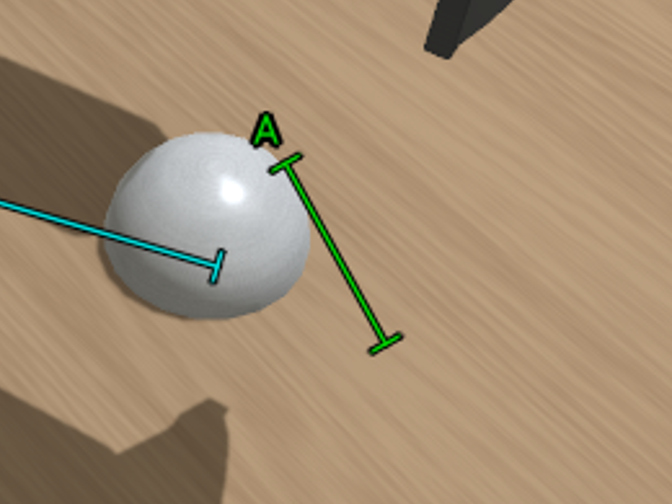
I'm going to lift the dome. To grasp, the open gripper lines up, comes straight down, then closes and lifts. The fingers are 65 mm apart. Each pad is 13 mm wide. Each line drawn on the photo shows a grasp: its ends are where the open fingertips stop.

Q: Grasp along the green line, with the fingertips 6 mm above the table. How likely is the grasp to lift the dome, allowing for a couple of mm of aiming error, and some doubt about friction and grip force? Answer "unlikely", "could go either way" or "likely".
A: unlikely
